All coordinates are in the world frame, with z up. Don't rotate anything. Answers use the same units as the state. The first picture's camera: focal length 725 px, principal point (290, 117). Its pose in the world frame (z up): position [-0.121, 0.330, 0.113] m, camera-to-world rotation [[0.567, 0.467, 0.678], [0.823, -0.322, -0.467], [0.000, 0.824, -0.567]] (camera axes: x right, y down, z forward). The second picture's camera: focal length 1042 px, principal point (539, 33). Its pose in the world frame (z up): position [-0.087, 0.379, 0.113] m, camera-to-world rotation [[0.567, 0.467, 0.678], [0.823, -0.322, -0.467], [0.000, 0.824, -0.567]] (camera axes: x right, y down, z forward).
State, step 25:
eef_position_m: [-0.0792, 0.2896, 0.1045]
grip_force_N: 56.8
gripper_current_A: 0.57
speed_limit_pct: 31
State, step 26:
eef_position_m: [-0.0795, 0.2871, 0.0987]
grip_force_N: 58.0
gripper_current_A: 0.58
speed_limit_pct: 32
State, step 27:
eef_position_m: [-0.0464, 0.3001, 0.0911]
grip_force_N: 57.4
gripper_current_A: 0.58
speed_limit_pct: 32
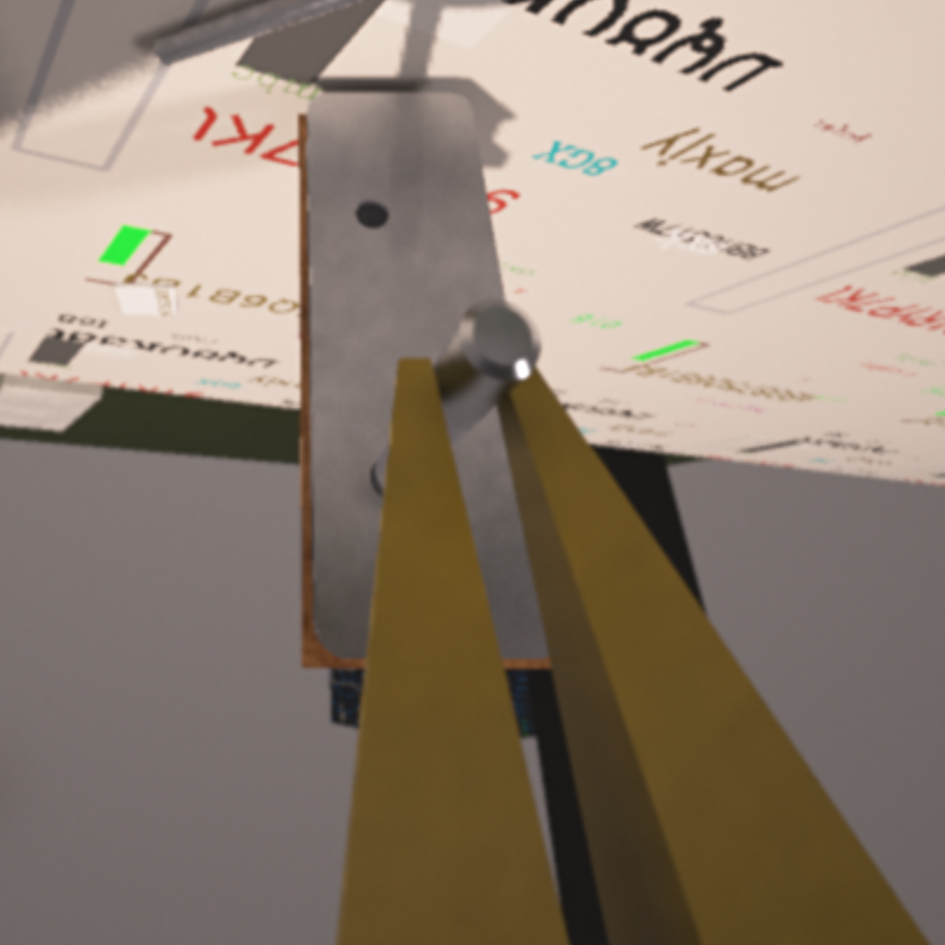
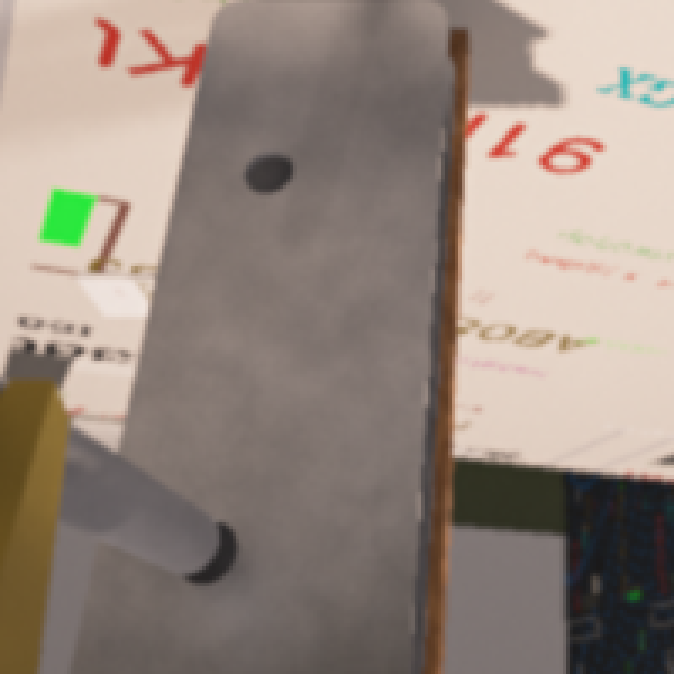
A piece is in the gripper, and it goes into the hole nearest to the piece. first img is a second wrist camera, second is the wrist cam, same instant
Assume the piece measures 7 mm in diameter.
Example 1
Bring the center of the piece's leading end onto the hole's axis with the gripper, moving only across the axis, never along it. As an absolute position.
[-0.0464, 0.3001, 0.0911]
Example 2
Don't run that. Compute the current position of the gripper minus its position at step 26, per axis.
[0.0331, 0.0130, -0.0076]
